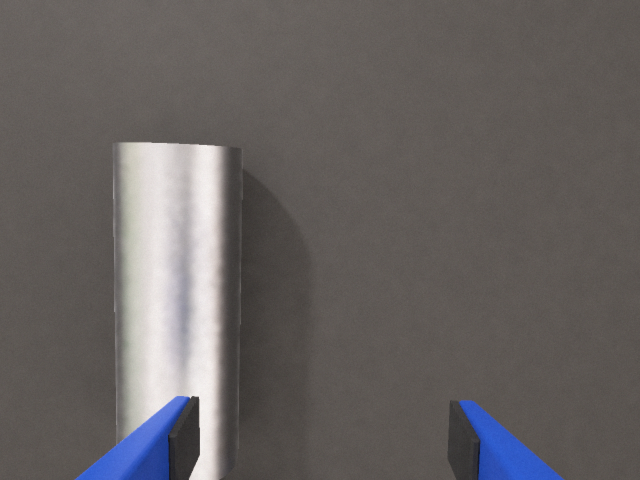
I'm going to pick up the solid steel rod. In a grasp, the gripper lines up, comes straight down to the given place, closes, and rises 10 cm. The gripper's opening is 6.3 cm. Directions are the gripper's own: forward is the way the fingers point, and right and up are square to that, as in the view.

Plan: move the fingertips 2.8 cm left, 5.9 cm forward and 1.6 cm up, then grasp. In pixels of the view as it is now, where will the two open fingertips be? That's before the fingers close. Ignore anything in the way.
(159, 304) and (334, 306)

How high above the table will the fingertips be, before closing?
1.2 cm

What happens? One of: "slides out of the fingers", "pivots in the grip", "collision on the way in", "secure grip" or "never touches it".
collision on the way in

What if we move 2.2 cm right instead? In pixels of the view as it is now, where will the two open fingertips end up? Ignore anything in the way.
(285, 426) and (535, 430)
